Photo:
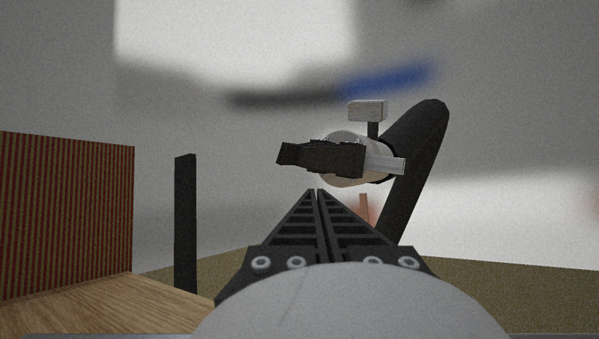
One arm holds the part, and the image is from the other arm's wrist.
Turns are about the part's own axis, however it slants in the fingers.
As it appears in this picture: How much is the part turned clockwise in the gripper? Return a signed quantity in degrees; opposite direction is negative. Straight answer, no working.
15
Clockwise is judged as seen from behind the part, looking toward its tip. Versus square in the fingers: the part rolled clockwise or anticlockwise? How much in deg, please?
Anticlockwise, 15 degrees
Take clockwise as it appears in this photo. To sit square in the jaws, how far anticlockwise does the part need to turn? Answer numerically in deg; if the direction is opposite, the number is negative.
15
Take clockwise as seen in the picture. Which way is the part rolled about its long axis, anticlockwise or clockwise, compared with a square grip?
Clockwise
